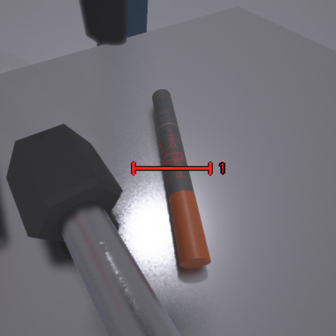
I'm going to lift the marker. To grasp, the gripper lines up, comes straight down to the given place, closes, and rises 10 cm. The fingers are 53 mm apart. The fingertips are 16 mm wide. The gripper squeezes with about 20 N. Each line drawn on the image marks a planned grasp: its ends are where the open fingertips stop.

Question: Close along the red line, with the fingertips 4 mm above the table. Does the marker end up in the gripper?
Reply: Yes
